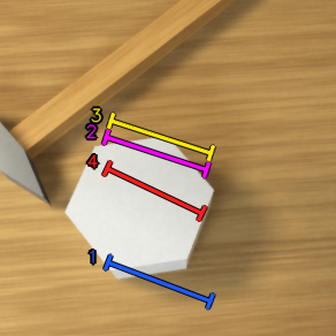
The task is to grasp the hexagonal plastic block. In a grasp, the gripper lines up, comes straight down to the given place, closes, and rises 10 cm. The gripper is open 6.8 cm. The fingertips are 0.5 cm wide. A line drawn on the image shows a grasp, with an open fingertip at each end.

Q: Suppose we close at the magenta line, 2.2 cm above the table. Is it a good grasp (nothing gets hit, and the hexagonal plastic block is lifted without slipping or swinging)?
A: No.
